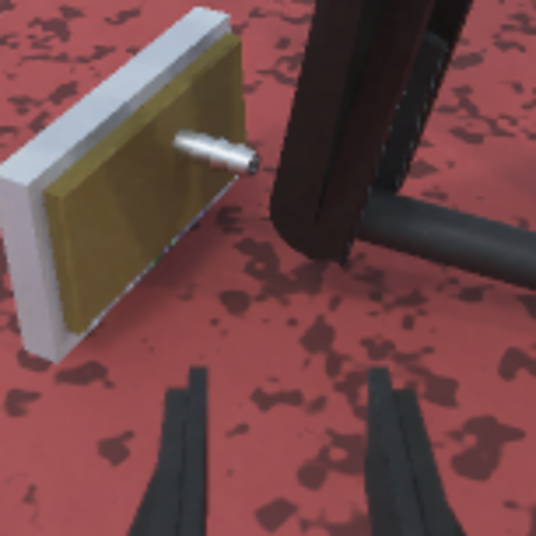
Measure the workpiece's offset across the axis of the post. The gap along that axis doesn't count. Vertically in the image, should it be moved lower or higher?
Higher
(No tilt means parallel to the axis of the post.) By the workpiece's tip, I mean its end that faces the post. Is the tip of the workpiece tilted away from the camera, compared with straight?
No
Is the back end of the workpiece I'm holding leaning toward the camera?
No.
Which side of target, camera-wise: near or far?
Far.
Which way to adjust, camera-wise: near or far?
Near.
